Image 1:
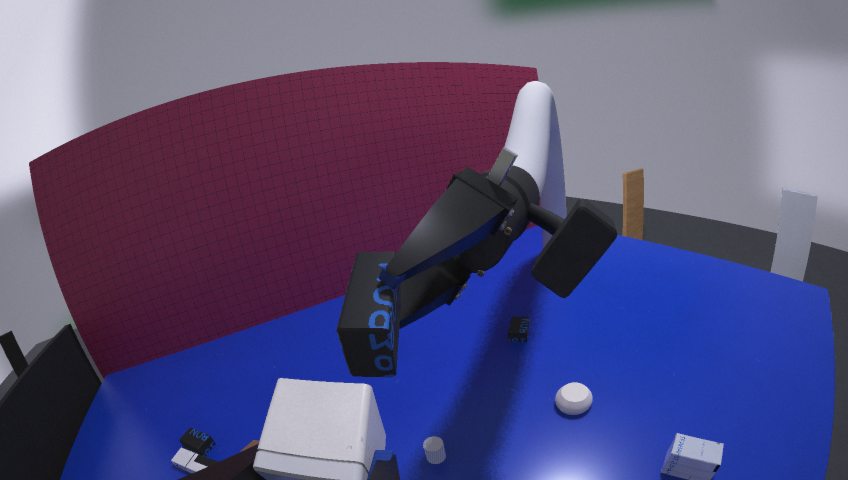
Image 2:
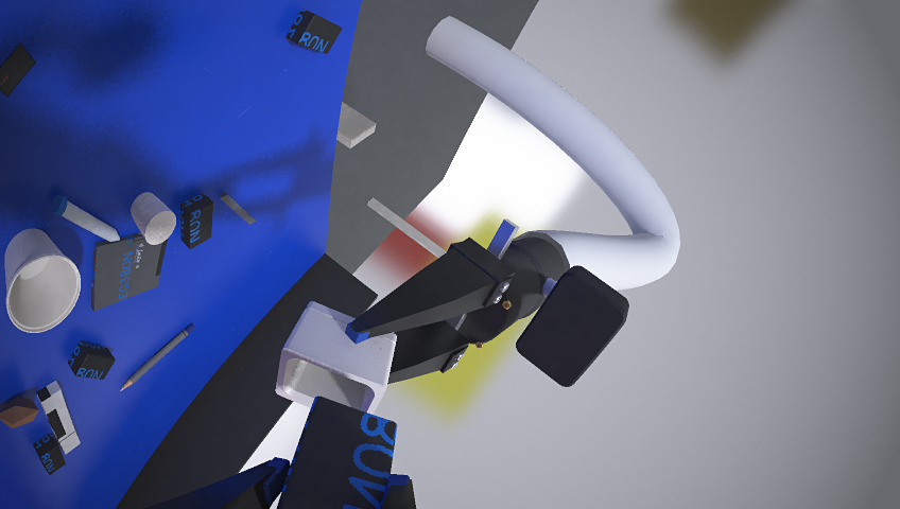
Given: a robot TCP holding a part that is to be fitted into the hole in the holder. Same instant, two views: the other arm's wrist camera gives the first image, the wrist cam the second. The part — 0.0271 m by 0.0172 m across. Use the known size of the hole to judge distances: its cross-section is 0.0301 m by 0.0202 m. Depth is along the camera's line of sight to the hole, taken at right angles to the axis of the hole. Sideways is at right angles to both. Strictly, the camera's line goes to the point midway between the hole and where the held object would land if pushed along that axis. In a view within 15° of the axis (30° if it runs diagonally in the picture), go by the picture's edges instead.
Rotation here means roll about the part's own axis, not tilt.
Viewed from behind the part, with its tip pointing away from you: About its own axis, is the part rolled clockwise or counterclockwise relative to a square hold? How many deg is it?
clockwise, 24.1°
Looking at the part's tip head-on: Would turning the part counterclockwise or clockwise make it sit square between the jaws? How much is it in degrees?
clockwise, 24.1°
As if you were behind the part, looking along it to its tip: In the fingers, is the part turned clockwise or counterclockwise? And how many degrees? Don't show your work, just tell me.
clockwise, 24.1°
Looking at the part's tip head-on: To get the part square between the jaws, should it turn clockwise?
yes
